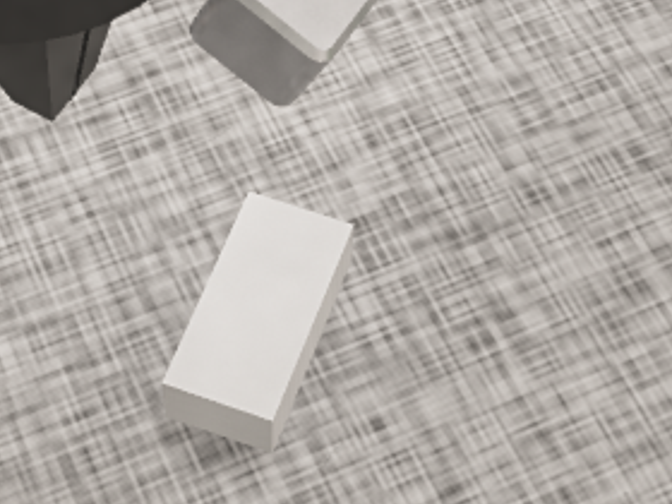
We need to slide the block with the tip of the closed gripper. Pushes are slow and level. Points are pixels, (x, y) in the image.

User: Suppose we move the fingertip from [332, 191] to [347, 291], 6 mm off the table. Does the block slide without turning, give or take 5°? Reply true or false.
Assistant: false
